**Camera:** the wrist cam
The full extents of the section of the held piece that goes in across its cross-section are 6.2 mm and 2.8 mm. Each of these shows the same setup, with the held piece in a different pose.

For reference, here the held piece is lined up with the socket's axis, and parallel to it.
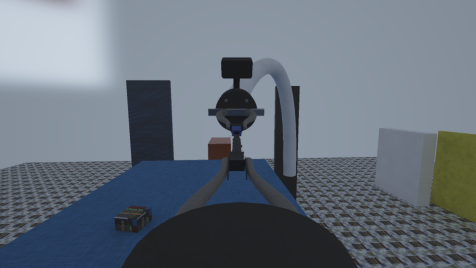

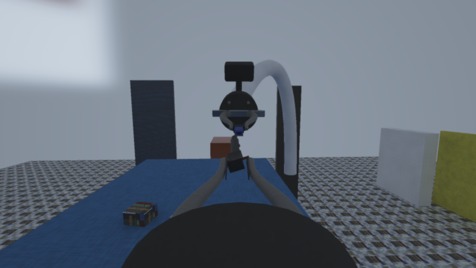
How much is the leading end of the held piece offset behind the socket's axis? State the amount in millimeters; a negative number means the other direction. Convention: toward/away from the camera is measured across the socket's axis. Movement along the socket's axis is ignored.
-6.0
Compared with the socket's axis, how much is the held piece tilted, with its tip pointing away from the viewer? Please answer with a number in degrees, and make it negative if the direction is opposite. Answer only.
1
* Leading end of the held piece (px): [234, 136]
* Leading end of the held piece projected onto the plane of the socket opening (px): [234, 128]

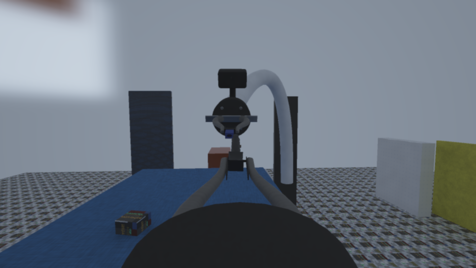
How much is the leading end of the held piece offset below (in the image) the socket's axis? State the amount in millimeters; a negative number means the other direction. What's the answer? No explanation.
-9.3
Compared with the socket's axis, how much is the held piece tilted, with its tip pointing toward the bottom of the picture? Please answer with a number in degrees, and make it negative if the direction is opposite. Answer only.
-3
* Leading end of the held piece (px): [235, 135]
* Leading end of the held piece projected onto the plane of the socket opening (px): [235, 128]

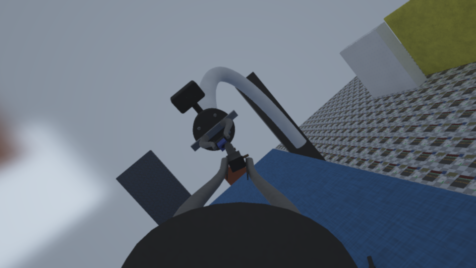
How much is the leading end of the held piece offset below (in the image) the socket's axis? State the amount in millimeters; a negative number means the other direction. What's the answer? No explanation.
-3.7
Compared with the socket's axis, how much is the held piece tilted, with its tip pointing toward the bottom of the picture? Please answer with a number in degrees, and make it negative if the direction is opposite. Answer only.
0
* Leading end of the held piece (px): [226, 143]
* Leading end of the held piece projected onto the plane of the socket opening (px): [226, 142]

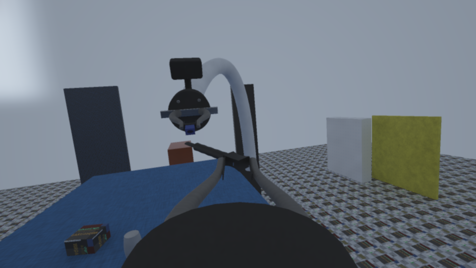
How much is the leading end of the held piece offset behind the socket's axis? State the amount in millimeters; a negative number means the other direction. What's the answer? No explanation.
2.6
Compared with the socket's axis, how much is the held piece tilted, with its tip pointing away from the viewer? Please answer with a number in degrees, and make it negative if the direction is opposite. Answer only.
5
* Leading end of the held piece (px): [187, 143]
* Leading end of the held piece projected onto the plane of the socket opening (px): [187, 133]

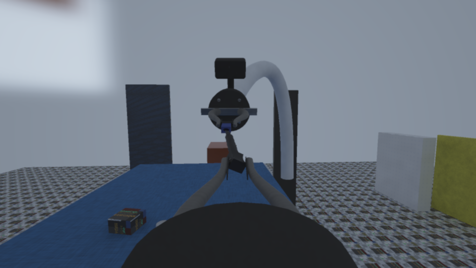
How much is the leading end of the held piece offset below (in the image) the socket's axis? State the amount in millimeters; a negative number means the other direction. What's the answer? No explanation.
0.0
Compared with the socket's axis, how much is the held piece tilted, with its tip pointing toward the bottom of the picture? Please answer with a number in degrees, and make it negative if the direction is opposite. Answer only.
-5
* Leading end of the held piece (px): [227, 131]
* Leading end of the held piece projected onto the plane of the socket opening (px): [227, 129]

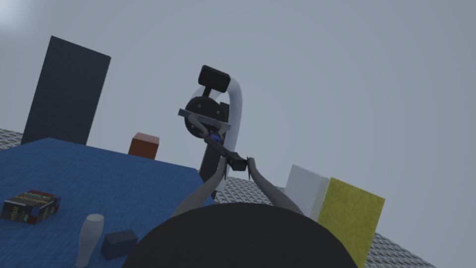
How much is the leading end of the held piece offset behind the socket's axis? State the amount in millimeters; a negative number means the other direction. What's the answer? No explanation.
-23.1
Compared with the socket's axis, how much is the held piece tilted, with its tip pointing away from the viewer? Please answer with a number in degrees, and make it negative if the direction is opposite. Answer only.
-9
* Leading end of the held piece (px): [201, 134]
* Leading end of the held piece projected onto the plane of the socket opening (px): [199, 128]

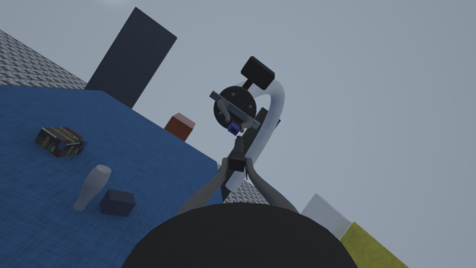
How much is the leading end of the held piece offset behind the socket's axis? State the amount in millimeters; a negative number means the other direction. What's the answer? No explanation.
6.9
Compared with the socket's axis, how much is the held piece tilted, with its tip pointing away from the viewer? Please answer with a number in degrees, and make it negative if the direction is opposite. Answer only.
2
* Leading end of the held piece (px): [239, 136]
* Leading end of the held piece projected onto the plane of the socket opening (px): [239, 136]
